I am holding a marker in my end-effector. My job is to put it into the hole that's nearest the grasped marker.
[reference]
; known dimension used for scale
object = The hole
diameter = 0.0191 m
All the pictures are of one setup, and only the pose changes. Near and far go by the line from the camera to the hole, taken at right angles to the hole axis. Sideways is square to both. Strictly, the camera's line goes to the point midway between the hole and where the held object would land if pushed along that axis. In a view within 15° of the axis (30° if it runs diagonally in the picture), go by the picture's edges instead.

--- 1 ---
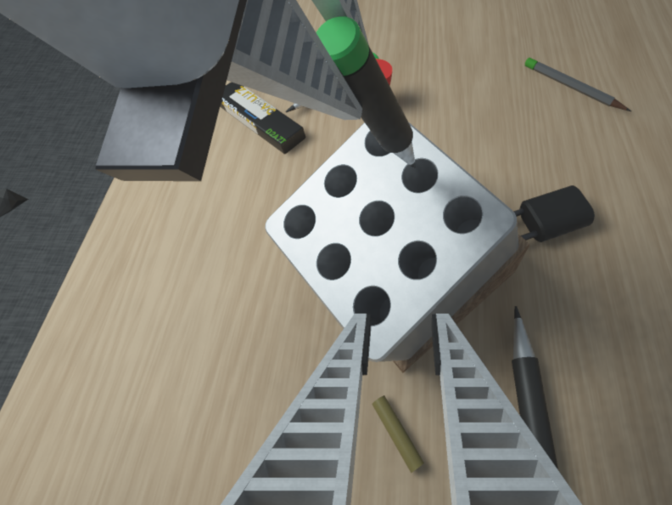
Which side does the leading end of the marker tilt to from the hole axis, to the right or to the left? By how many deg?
0°
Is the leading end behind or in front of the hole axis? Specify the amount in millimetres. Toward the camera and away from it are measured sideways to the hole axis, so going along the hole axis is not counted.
0.0 mm

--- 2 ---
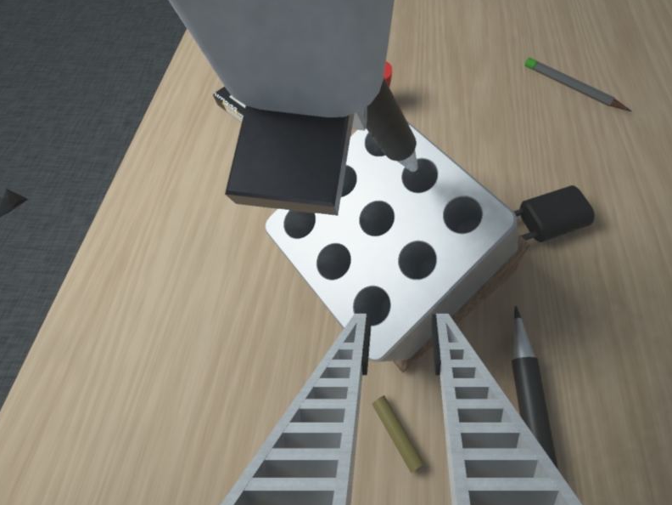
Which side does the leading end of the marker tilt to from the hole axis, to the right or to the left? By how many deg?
0°
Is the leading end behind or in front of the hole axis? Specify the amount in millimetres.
In front, 3.0 mm

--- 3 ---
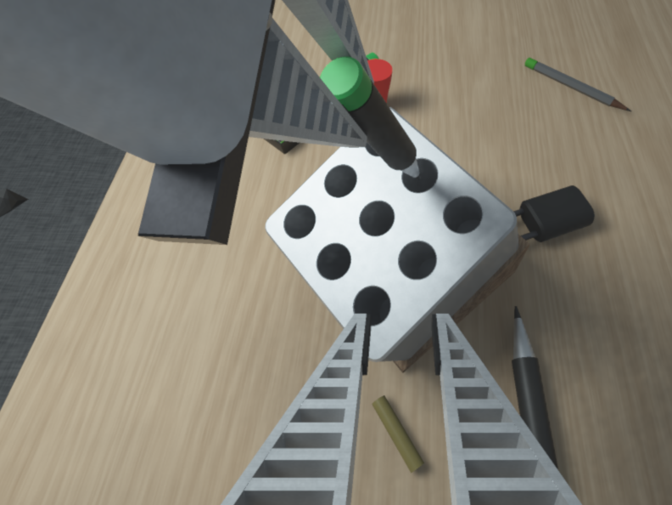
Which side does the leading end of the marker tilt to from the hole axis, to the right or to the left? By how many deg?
Right, 3°
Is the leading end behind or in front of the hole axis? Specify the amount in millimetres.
In front, 1.5 mm

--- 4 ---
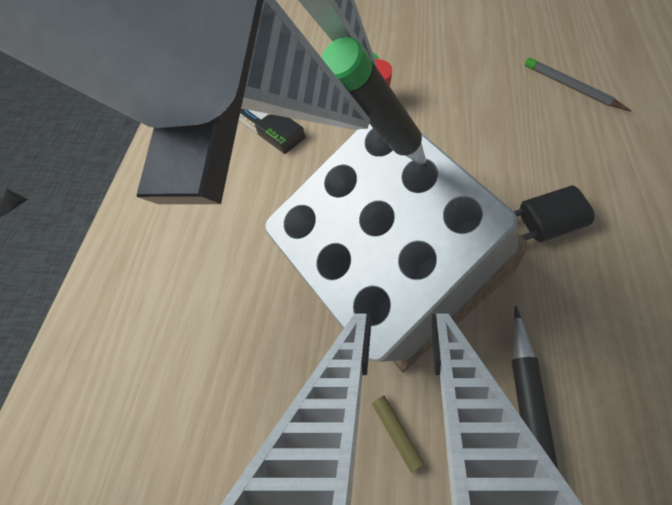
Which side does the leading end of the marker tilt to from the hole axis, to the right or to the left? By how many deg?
Right, 4°
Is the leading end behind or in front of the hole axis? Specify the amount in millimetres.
Behind, 2.4 mm
